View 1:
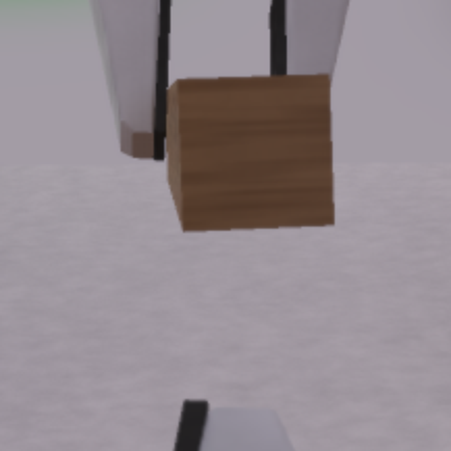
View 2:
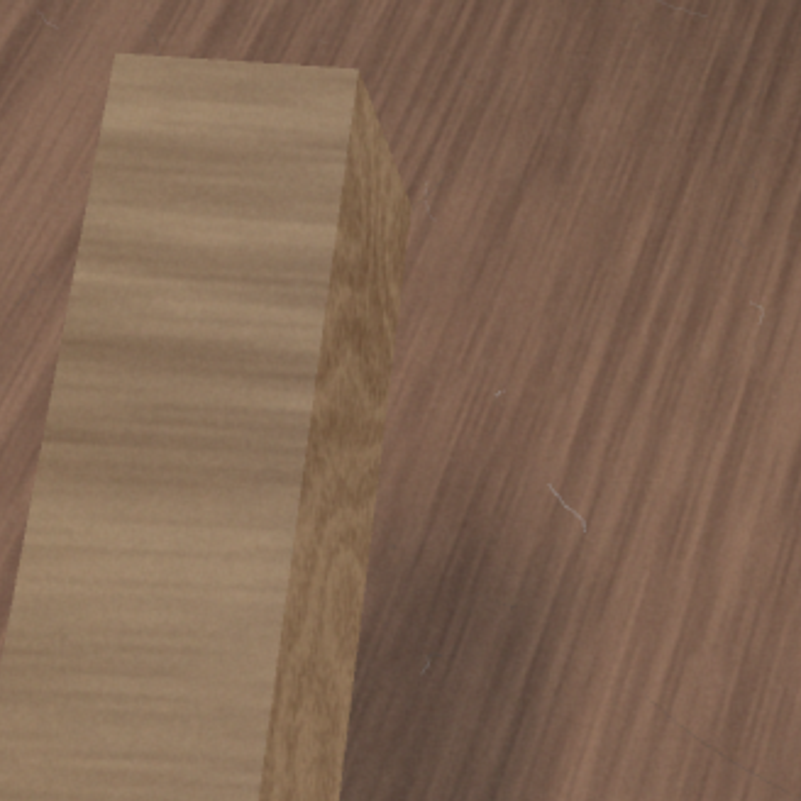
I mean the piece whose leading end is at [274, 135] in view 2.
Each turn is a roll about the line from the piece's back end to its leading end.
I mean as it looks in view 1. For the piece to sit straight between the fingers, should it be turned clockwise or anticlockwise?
Clockwise
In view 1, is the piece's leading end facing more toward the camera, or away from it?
Toward
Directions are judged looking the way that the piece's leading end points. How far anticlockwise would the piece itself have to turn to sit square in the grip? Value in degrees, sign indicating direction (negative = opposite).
+4
